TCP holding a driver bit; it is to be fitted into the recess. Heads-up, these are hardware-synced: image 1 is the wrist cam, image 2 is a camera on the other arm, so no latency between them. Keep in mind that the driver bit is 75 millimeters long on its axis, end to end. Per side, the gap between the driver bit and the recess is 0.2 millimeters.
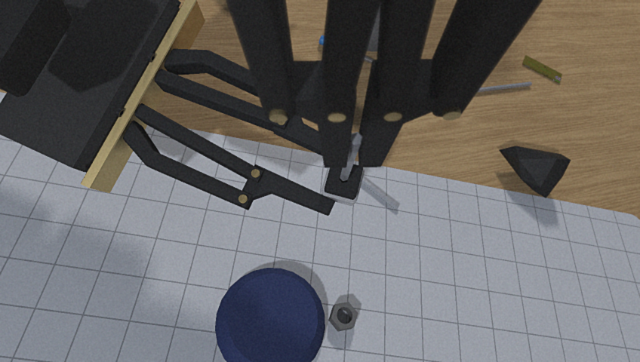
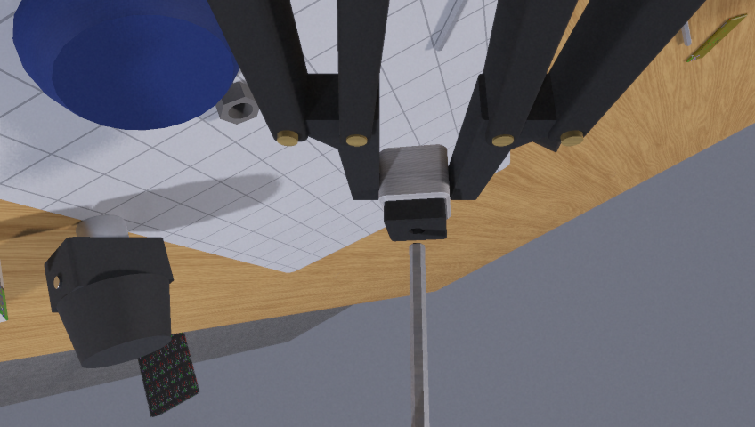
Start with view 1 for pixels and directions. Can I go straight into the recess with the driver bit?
Yes. It's lined up and straight, so push it straight in.
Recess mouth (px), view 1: [343, 178]
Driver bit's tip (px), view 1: [344, 176]
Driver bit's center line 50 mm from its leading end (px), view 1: [350, 155]
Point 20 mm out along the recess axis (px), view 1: [345, 171]
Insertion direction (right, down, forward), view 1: [0.01, 0.17, 0.99]
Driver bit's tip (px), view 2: [417, 244]
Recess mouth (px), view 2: [416, 231]
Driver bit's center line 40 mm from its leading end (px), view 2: [419, 390]
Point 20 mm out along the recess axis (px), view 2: [418, 297]
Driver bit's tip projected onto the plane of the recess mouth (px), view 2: [416, 231]
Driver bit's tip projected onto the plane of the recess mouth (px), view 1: [343, 178]
